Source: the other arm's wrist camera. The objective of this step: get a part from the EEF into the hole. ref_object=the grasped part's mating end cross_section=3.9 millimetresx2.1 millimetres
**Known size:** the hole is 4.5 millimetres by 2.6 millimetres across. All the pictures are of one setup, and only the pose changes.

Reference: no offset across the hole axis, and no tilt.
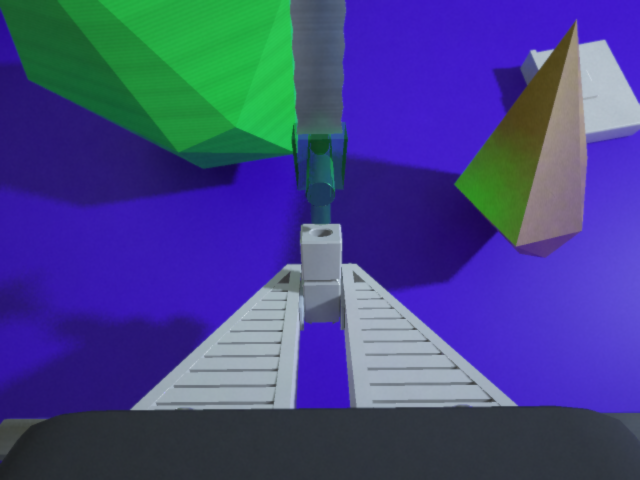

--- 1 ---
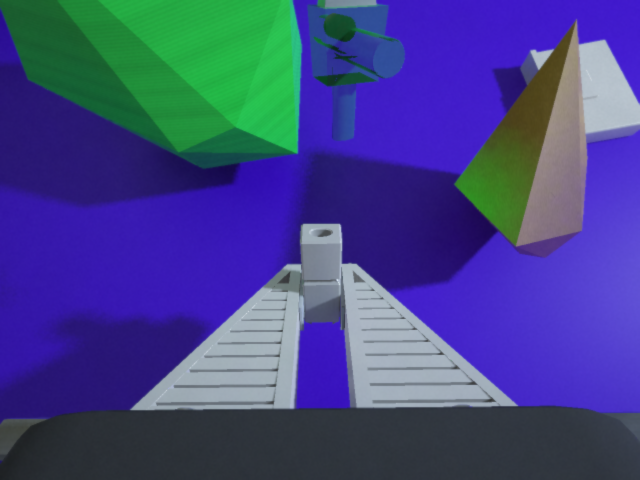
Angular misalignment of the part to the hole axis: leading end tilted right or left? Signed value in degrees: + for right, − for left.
0
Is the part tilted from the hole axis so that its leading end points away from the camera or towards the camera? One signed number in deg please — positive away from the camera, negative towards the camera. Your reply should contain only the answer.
-2
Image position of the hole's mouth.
(320, 232)

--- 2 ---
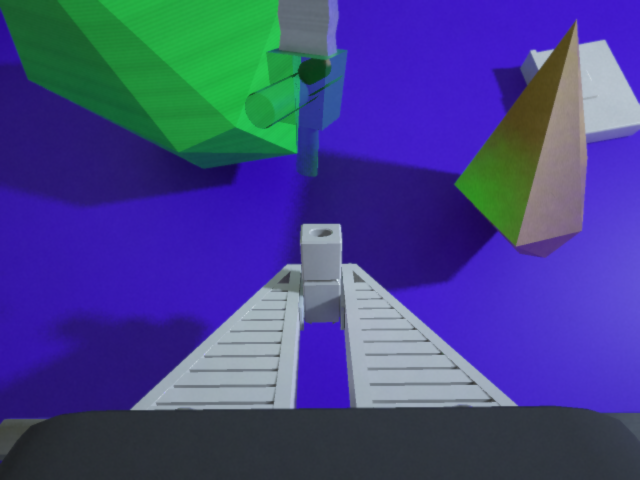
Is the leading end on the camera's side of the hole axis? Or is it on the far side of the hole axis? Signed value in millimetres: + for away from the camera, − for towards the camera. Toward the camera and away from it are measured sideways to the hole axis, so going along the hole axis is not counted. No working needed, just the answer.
-2.8
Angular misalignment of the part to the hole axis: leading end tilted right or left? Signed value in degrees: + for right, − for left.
-2
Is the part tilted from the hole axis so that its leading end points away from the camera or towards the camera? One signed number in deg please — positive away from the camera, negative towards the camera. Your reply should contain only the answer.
0
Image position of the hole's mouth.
(320, 232)

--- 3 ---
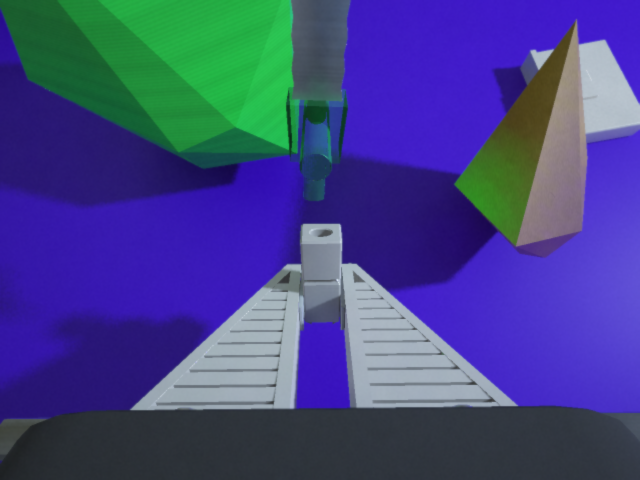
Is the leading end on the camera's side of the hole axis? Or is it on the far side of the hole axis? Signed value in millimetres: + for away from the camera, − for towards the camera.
-0.7
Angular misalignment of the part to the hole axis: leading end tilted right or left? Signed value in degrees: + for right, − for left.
-3
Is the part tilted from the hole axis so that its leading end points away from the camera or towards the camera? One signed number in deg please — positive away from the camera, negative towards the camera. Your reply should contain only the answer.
+4
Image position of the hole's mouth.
(320, 232)

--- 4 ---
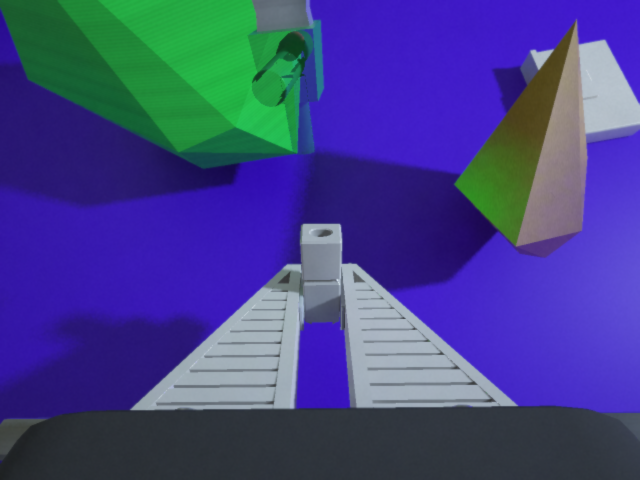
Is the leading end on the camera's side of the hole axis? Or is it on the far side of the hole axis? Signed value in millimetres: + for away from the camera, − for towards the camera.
0.0
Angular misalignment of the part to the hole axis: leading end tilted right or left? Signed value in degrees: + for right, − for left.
+6
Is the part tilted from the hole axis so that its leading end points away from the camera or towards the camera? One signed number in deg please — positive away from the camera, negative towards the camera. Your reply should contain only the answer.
0
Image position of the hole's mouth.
(320, 232)

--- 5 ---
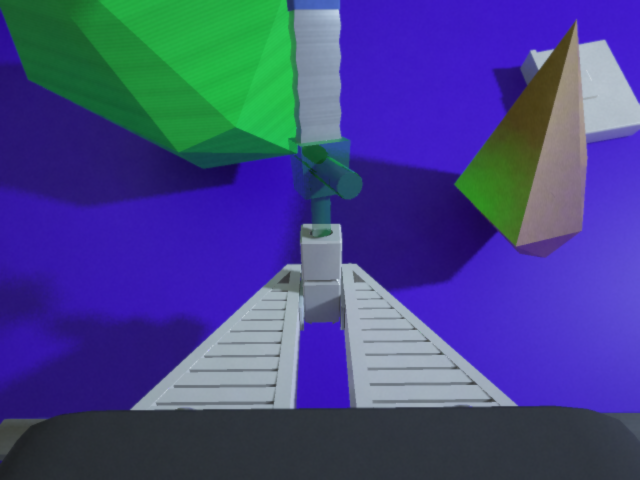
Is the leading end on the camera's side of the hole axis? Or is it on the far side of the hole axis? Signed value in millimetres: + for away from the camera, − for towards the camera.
-1.3
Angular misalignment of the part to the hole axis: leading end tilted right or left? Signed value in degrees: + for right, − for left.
+1
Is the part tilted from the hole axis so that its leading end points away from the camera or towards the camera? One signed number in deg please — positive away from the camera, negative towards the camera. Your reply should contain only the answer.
-11
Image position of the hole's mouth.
(320, 232)
